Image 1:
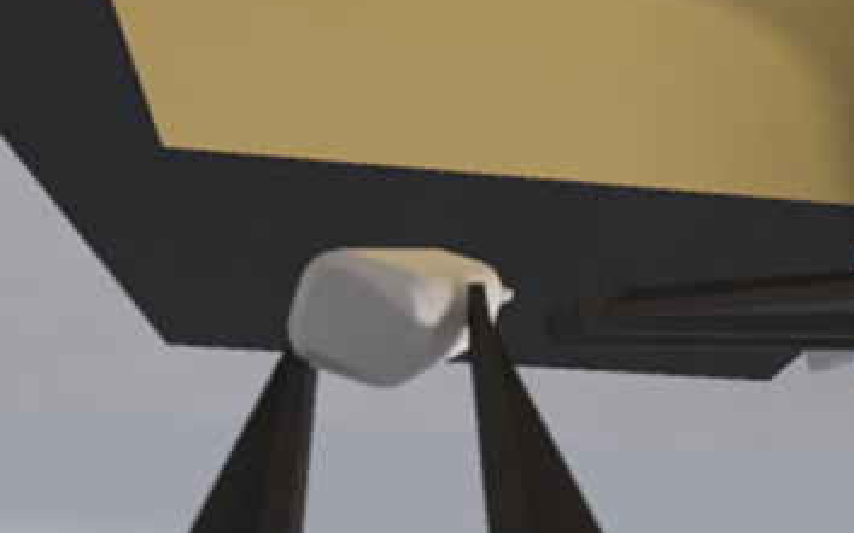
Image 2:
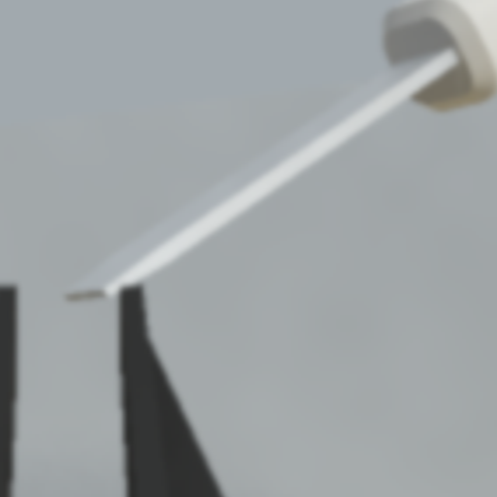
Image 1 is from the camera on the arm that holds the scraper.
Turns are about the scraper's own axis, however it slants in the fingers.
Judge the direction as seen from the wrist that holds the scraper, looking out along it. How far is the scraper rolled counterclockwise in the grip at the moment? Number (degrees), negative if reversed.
-17
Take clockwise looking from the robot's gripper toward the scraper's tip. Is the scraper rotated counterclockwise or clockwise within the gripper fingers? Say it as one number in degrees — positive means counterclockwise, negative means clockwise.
-17
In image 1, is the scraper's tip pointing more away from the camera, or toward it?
Away
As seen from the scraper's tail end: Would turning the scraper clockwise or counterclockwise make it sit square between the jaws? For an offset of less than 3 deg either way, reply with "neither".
Counterclockwise
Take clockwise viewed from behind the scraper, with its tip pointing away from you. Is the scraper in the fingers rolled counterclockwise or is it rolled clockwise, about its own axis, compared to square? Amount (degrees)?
Clockwise, 17 deg
